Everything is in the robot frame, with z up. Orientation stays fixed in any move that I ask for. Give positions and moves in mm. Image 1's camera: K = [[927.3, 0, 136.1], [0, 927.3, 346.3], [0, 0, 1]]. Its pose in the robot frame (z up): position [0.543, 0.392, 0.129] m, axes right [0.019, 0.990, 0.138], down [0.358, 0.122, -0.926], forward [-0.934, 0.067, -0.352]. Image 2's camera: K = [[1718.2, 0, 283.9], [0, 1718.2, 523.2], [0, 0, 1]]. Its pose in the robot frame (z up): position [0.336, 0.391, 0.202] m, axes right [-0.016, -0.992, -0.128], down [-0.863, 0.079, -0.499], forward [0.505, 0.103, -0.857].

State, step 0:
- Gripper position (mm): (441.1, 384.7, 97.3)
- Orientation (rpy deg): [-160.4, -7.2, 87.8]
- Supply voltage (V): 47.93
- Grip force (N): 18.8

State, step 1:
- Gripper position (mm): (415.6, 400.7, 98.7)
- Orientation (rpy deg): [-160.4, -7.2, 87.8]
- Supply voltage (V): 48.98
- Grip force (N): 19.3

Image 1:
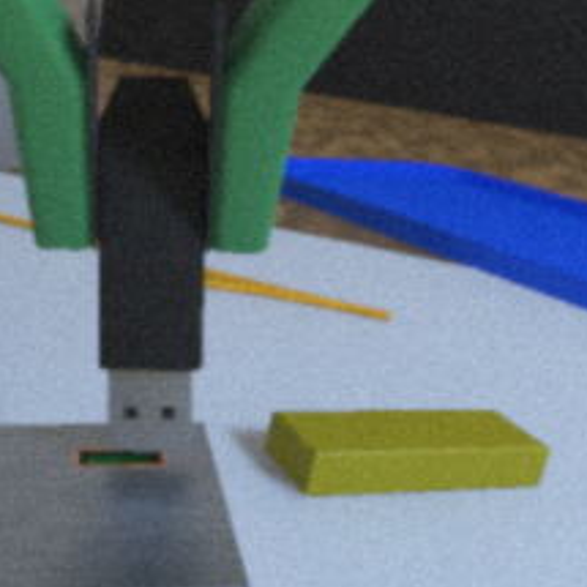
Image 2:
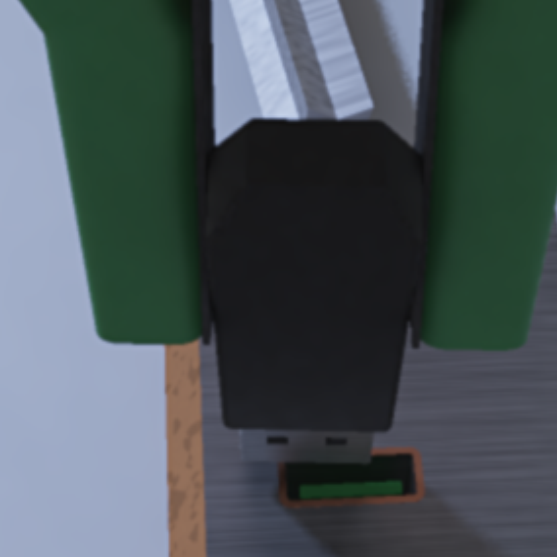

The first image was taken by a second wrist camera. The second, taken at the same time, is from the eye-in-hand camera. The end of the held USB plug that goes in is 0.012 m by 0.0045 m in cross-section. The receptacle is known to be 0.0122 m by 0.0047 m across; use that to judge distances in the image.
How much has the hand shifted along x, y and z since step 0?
(-25.5, 16.0, 1.4)

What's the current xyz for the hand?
(415.6, 400.7, 98.7)

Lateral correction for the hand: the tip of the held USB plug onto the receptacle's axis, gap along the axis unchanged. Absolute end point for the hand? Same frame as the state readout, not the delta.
(413.3, 396.6, 98.2)
